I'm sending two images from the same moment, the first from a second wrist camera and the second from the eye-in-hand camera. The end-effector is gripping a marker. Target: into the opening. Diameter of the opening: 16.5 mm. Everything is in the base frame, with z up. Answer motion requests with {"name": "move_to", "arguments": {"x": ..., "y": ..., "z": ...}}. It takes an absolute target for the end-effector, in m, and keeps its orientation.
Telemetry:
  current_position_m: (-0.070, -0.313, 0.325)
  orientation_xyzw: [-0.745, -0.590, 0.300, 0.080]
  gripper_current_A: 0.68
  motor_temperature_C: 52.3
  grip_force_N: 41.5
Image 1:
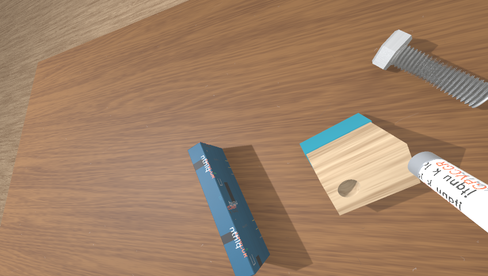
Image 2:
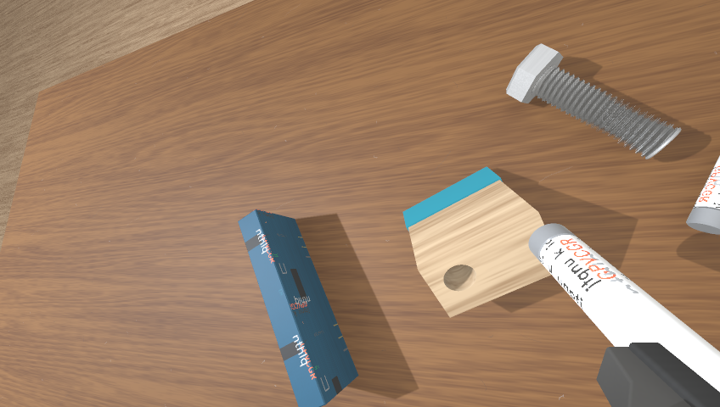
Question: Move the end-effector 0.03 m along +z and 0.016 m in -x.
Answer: {"name": "move_to", "arguments": {"x": -0.086, "y": -0.313, "z": 0.355}}
